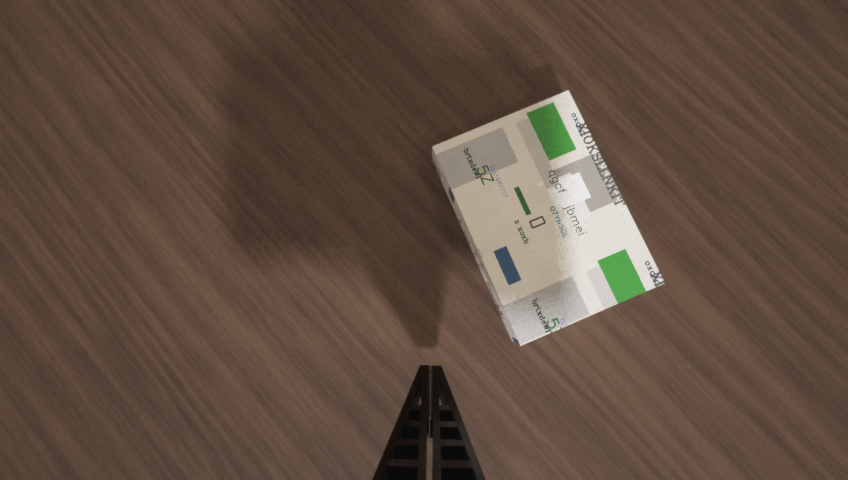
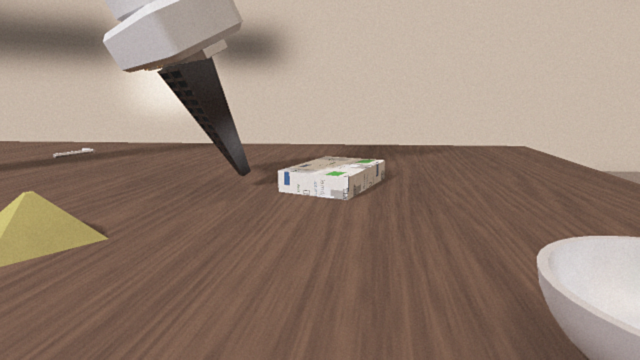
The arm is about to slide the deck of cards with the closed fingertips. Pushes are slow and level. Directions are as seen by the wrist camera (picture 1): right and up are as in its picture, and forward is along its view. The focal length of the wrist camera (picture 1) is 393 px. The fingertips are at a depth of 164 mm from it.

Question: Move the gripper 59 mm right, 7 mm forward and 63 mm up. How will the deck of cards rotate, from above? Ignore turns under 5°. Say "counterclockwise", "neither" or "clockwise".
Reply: counterclockwise
